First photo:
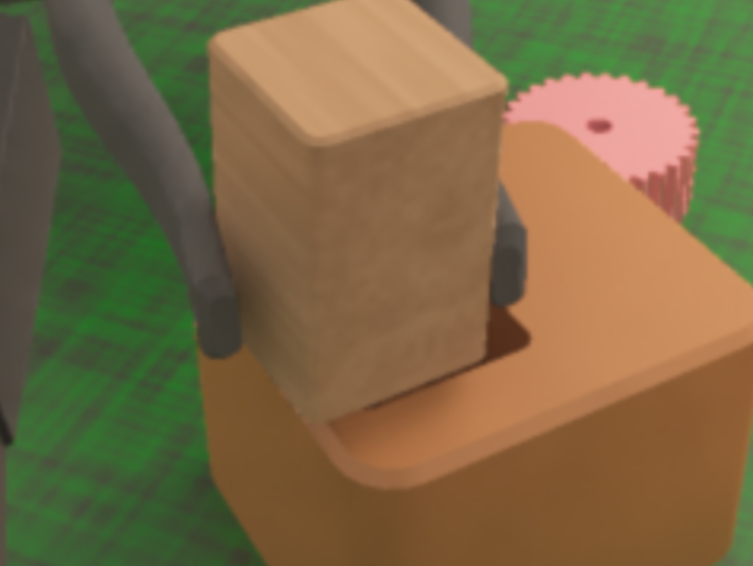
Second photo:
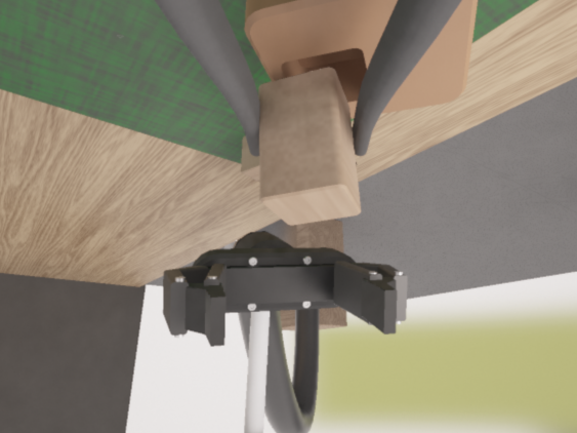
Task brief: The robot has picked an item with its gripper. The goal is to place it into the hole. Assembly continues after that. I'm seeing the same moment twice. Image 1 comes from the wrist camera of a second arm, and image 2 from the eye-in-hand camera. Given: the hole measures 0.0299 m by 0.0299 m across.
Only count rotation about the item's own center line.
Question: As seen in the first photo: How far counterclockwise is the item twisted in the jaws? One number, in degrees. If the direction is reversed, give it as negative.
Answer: 17.6

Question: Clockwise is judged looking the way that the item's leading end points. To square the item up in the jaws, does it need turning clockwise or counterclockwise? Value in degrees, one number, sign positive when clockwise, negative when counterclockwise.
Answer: 17.6
